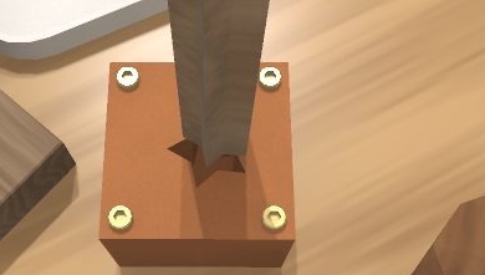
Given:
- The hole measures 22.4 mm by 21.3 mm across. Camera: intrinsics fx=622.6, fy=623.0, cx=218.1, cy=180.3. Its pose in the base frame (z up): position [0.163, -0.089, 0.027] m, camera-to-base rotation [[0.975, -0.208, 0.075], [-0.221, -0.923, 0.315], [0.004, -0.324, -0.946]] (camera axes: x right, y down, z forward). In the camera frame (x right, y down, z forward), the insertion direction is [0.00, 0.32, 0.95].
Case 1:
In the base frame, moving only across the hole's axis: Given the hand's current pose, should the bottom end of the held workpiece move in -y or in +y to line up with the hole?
-y
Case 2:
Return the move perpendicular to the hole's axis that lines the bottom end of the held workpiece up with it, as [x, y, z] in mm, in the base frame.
[-2.6, -2.4, 0.0]
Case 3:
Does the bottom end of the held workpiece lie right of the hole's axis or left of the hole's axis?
right
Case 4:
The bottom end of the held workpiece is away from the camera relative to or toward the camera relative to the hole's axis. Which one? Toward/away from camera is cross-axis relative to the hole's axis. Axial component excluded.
away
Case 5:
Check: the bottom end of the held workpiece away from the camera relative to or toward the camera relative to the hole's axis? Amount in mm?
2.9 mm away
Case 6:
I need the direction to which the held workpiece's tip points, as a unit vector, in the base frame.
[-0.01, 0.01, -1.00]
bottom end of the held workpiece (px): (217, 136)
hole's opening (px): (210, 148)
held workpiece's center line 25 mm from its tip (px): (218, 95)
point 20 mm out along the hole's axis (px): (209, 117)
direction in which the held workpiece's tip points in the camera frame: [-0.01, 0.32, 0.95]
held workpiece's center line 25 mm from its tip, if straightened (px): (217, 94)
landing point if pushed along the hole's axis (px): (217, 138)
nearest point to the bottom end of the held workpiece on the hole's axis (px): (210, 147)
